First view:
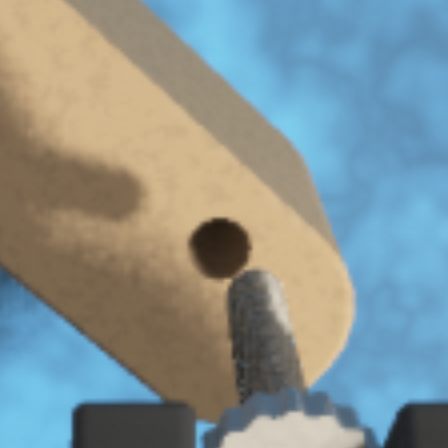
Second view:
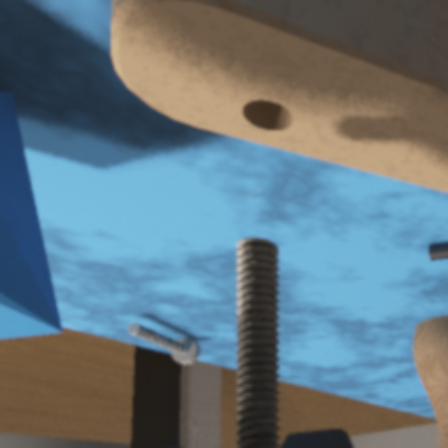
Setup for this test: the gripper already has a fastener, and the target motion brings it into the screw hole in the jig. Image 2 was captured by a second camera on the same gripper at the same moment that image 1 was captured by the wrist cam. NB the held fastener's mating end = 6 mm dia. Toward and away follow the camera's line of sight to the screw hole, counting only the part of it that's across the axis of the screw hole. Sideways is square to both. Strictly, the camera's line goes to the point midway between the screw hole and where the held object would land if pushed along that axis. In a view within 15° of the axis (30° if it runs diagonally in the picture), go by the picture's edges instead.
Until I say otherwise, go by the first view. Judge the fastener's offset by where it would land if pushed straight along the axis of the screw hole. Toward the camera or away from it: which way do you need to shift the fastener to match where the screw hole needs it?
Away
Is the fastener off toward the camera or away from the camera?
toward the camera
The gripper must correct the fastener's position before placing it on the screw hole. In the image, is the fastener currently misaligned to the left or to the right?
To the right
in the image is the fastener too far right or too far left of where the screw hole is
too far right
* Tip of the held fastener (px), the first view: [254, 295]
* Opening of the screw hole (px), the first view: [219, 249]
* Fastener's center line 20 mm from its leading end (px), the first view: [268, 374]
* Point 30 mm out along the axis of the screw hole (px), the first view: [231, 347]
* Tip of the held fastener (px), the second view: [258, 245]
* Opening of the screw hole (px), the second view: [268, 116]
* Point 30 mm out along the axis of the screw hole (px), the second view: [269, 296]
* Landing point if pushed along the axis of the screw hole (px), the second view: [257, 125]
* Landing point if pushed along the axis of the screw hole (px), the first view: [243, 234]
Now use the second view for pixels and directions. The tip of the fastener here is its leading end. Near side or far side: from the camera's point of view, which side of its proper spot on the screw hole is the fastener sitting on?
Far side
